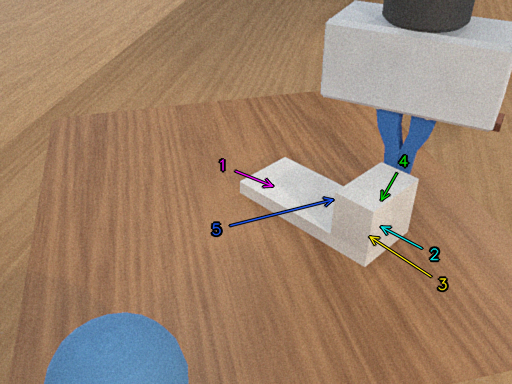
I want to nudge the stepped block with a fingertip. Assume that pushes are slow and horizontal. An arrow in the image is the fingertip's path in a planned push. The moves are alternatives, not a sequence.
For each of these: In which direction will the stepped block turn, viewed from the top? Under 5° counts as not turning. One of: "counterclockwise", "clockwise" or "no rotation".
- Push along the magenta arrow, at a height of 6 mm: no rotation
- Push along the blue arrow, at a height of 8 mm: clockwise
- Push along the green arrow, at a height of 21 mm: clockwise
